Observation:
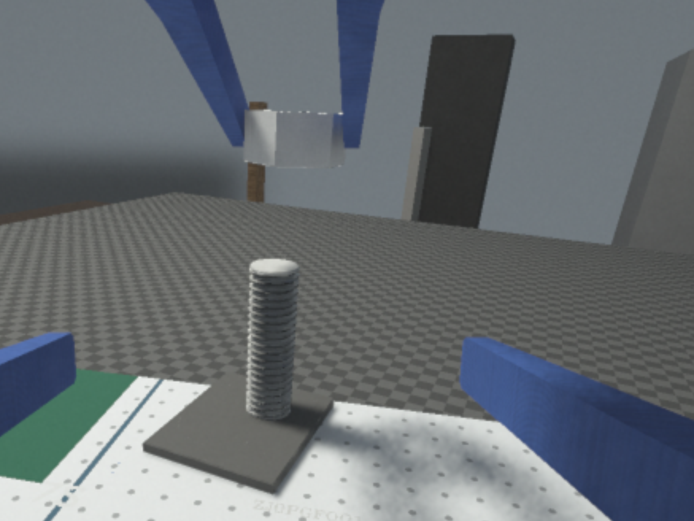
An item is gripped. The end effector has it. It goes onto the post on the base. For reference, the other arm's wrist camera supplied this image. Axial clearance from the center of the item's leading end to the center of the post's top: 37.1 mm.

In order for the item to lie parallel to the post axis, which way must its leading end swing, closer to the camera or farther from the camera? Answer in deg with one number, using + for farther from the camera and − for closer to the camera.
0
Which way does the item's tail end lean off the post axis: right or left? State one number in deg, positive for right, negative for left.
0
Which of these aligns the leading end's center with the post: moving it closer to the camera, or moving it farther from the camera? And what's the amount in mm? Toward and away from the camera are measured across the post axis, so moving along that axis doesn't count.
Can't tell exactly from this view: probably between 8.0 mm closer and 2.0 mm farther. I'd look again from closer, or from another side.
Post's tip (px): (274, 265)
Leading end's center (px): (294, 163)
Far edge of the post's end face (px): (275, 258)
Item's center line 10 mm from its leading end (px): (296, 133)
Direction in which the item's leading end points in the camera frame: [-0.04, 0.91, 0.41]
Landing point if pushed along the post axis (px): (288, 263)
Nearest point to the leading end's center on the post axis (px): (279, 163)
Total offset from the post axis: 6.5 mm
